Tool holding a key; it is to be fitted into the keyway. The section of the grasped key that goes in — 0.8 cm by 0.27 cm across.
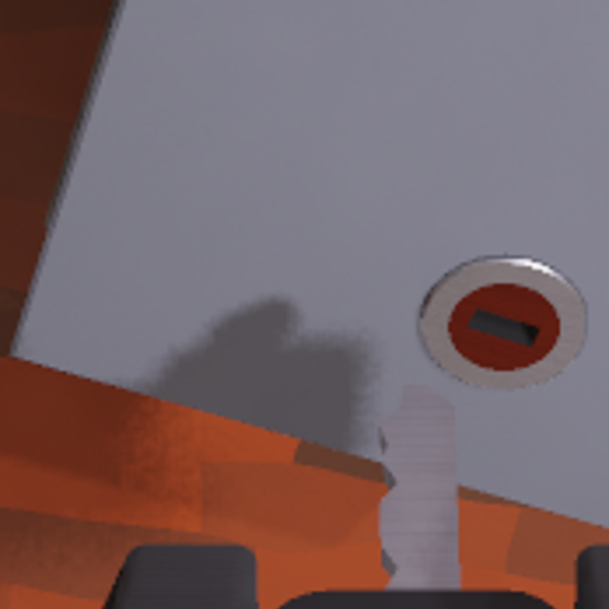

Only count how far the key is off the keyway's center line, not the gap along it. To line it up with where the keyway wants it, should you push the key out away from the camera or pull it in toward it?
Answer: Push out

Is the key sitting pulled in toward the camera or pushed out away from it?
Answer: Pulled in toward the camera, 18.6 mm.

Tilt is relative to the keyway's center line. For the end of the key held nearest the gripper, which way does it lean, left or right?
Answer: right

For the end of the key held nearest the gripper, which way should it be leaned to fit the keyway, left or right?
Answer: left

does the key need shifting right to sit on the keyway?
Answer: yes

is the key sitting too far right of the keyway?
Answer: no

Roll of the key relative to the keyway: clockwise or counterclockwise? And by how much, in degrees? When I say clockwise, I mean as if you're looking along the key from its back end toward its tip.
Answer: Counterclockwise, 20°

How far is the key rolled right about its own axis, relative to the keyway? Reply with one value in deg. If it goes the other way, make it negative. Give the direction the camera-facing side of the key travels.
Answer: -20
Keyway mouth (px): (504, 327)
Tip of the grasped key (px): (415, 395)
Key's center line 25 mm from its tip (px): (415, 582)
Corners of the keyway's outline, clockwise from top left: (476, 308), (541, 327), (531, 347), (466, 327)
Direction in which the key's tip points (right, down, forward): [0.00, -0.54, 0.84]
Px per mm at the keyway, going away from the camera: 6.2
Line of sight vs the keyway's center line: 39°
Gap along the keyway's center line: 34.0 mm
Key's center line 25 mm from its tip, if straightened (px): (406, 577)
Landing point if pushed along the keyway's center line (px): (423, 205)
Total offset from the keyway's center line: 21.1 mm
